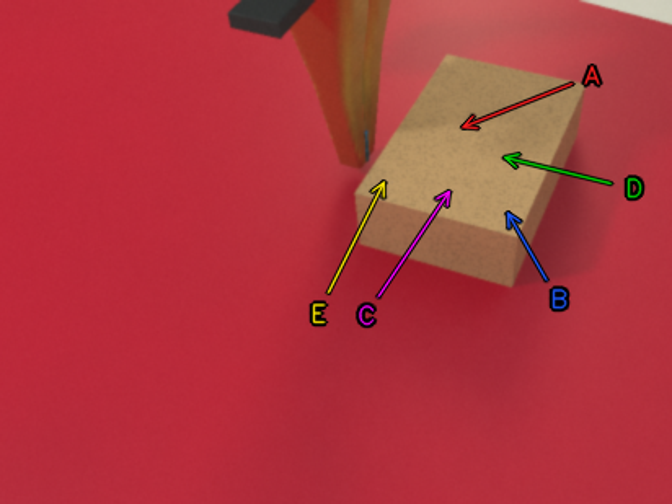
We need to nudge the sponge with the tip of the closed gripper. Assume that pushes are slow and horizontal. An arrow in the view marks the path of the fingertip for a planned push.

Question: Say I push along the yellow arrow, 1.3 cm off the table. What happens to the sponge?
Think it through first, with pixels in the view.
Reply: The push goes from (328, 292) to (383, 182).
In the view, it goes mostly up.
The center of mass is at (476, 161).
The push's line passes left of the center of mass.
Pushing up, left of the center of mass, turns it clockwise.
Answer: It slides, and turns clockwise by about 20° (seen from above).
